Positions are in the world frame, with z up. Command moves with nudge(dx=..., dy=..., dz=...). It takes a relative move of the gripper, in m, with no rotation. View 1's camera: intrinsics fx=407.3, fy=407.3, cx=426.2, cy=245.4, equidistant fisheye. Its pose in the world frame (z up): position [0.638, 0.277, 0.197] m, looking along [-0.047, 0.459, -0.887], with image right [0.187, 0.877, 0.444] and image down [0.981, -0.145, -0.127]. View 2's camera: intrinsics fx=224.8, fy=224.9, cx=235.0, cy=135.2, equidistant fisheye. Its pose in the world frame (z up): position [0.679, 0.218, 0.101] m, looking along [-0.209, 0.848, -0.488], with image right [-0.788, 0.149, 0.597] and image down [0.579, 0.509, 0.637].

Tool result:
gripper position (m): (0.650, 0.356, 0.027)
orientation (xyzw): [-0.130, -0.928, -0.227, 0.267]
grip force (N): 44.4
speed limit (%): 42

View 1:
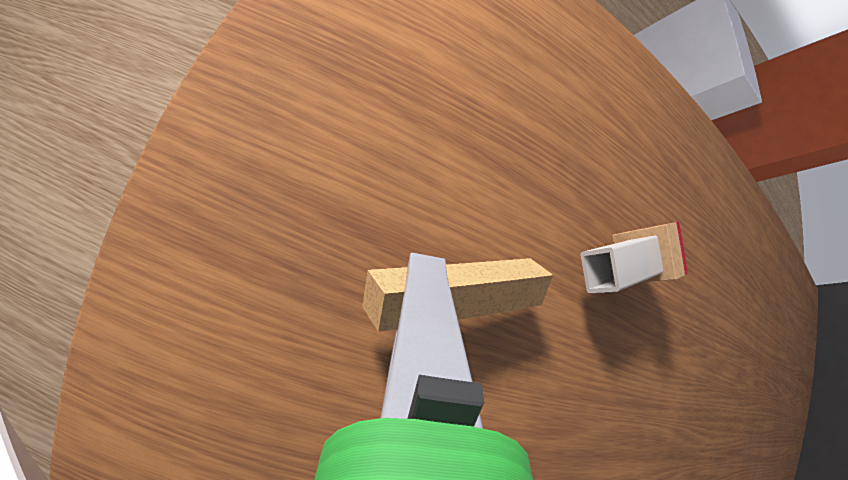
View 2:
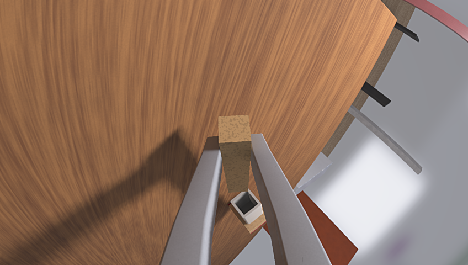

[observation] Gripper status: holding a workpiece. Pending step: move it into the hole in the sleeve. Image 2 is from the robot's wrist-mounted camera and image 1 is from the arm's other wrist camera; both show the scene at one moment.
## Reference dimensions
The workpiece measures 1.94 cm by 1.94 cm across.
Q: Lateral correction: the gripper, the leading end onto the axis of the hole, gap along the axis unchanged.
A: nudge(dx=0.003, dy=0.000, dz=0.009)
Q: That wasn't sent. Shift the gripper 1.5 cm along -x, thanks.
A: nudge(dx=-0.015, dy=0.000, dz=0.000)
